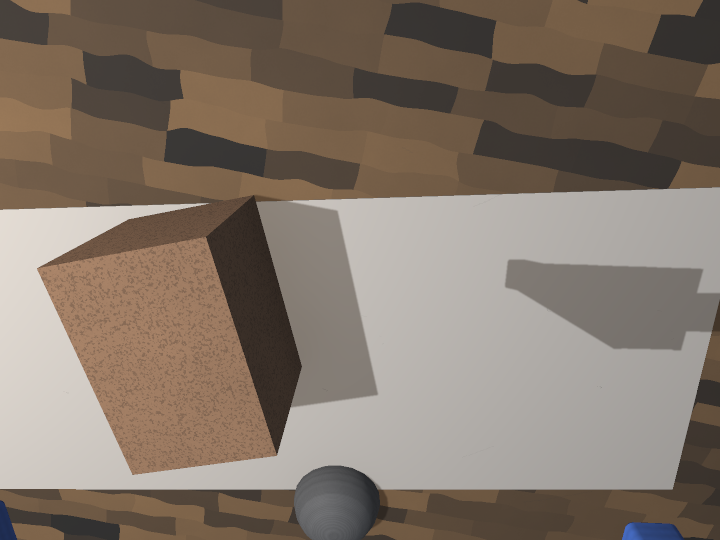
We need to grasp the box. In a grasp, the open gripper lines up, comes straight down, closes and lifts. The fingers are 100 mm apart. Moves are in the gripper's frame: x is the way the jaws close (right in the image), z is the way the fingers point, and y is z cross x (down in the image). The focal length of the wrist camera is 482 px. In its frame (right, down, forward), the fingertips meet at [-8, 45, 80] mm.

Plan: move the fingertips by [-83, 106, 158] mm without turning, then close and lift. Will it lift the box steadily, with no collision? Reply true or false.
false

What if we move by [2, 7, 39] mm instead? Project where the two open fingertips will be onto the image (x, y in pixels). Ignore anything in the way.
[143, 414] and [547, 425]

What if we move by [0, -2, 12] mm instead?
[56, 469] and [589, 487]
